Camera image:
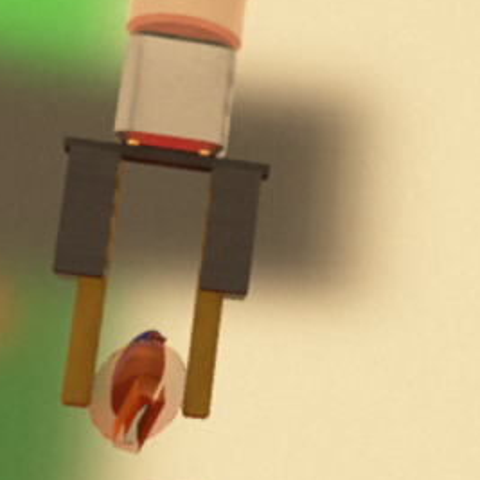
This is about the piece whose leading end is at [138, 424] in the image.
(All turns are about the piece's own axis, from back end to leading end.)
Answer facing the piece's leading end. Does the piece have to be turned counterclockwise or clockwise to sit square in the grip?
counterclockwise
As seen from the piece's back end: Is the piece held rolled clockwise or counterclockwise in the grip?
counterclockwise
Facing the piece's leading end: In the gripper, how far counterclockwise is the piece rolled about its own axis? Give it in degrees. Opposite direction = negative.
-19
